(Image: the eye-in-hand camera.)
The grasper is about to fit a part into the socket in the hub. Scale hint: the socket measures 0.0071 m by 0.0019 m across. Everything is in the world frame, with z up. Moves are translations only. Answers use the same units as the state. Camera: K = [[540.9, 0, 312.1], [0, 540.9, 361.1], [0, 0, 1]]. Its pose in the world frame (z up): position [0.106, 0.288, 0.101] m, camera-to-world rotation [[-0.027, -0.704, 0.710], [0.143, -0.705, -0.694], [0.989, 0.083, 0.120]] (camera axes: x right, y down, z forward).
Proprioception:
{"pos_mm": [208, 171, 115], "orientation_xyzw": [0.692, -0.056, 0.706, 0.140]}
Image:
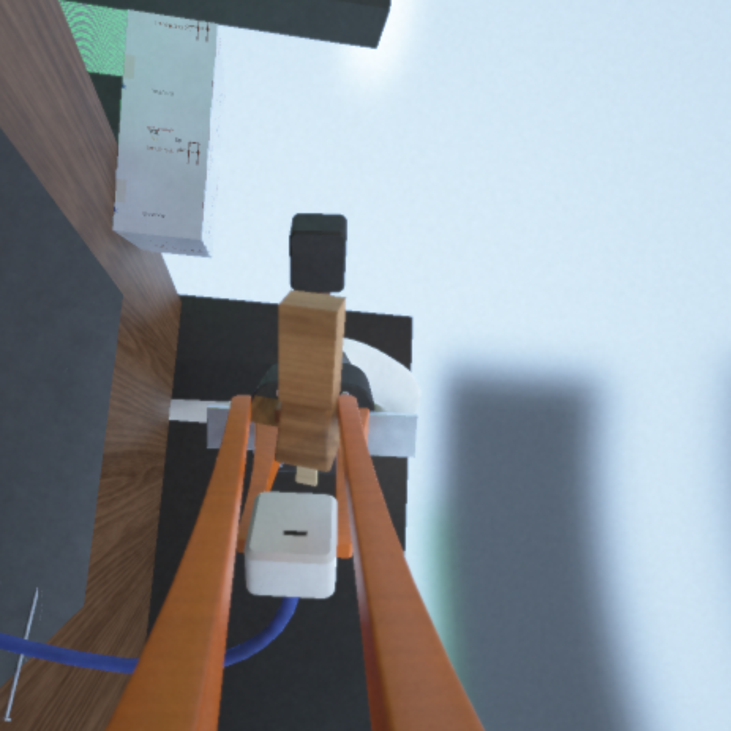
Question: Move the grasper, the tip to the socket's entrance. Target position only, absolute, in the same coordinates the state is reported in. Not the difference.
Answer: [196, 163, 113]
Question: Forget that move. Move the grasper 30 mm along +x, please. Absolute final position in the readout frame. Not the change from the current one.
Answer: [238, 171, 115]
